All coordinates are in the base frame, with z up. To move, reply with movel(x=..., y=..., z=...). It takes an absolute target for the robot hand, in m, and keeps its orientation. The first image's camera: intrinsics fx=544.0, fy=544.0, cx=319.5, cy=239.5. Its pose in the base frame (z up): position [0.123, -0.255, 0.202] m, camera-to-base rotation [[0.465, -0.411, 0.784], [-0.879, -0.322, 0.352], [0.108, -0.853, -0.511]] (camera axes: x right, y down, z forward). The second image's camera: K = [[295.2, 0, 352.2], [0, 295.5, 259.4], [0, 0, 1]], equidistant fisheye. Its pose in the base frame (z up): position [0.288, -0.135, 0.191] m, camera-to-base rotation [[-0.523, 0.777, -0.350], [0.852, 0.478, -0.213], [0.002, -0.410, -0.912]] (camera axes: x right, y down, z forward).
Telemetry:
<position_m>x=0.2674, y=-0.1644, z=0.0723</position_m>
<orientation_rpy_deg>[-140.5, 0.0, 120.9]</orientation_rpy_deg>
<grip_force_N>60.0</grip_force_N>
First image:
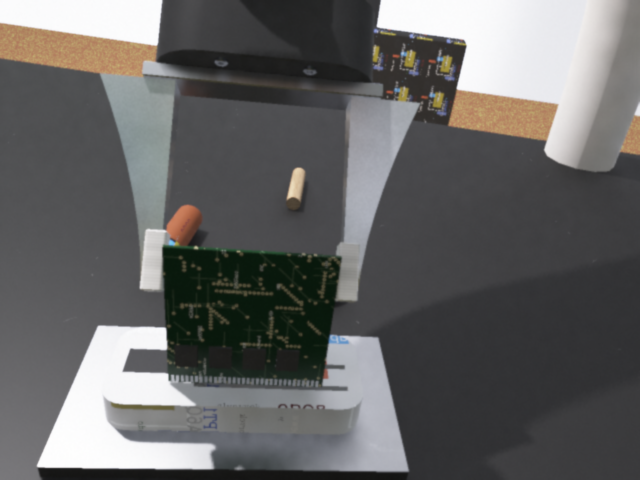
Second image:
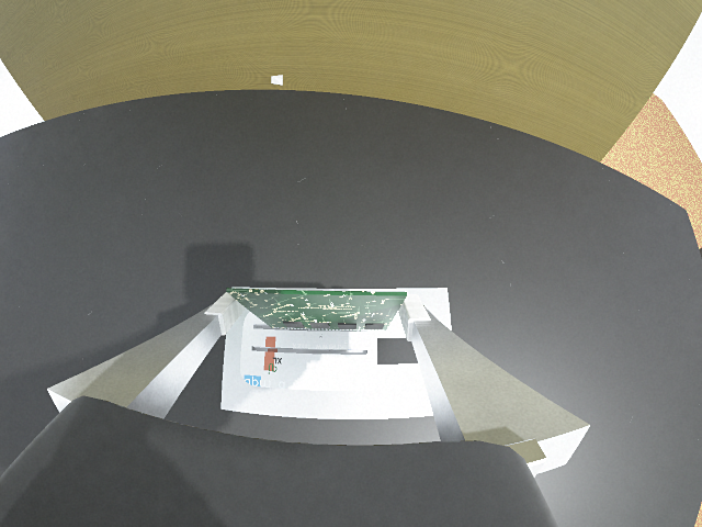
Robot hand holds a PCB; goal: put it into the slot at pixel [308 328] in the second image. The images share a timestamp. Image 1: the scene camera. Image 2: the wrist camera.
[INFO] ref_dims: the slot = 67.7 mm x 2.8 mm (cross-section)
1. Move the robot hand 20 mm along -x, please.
movel(x=0.2474, y=-0.1644, z=0.0723)
